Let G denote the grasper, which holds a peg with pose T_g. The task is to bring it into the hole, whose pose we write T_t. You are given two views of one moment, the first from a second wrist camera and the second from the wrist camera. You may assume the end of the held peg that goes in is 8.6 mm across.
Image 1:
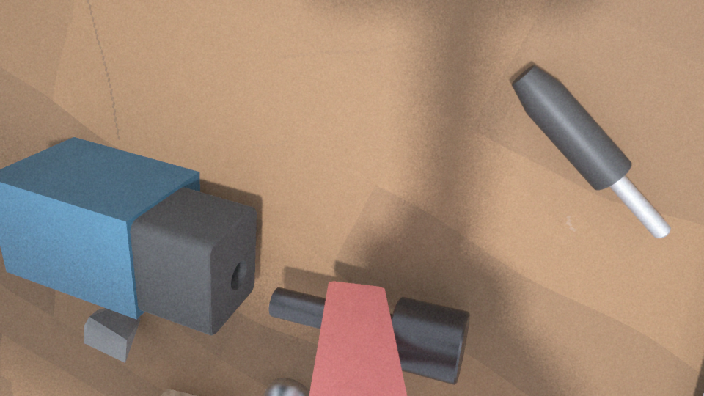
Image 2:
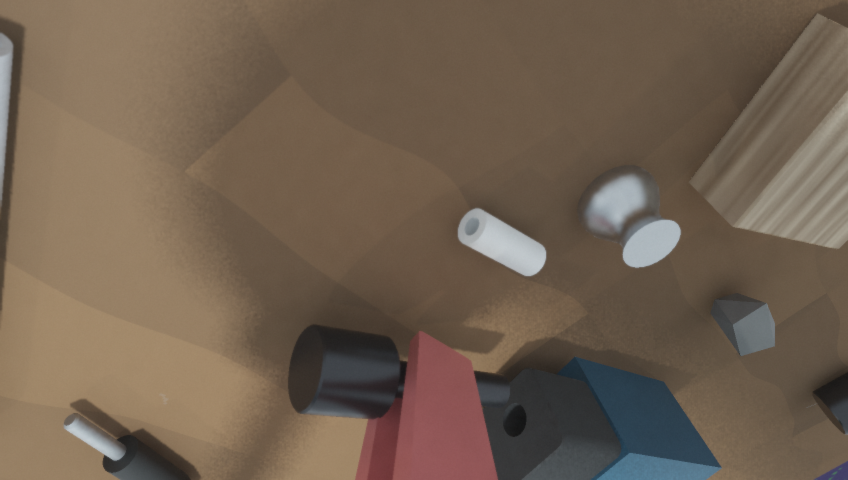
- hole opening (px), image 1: (239, 275)
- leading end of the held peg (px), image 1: (275, 301)
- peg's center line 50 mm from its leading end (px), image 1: (447, 344)
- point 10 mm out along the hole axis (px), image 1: (270, 285)
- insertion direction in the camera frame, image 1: [-0.94, -0.25, 0.24]
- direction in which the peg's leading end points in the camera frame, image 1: [-0.94, -0.17, 0.29]
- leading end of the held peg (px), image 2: (499, 390)
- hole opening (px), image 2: (514, 419)
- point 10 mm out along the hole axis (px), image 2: (487, 414)
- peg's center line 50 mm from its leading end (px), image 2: (322, 370)
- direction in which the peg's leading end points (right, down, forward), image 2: [0.83, 0.21, 0.51]
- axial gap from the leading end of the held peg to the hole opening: 11 mm
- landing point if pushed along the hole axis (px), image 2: (527, 397)
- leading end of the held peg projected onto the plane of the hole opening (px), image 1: (242, 290)

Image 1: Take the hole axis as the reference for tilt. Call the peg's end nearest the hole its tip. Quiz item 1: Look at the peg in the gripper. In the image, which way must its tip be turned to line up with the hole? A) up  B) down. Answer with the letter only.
A

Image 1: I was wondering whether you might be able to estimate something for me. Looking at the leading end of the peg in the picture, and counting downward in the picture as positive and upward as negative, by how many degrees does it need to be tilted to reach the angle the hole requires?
-4°

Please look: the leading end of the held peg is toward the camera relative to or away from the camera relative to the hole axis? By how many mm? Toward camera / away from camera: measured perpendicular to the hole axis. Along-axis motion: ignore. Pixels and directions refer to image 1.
away, 6 mm

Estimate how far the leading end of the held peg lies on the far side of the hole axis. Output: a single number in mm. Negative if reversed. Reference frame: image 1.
6

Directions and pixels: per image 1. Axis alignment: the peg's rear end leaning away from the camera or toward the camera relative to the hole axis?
toward

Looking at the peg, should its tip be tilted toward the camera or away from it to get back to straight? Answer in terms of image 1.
toward

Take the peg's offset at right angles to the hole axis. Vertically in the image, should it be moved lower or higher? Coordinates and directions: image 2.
Lower

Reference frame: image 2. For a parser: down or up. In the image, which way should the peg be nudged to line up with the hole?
down

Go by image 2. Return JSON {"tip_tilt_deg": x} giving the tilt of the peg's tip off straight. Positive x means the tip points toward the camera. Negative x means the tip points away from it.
{"tip_tilt_deg": 4}

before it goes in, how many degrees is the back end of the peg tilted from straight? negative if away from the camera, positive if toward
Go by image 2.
-4°

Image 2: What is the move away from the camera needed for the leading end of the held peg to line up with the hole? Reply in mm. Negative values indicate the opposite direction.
4

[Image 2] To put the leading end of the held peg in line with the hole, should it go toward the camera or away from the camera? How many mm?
away, 4 mm
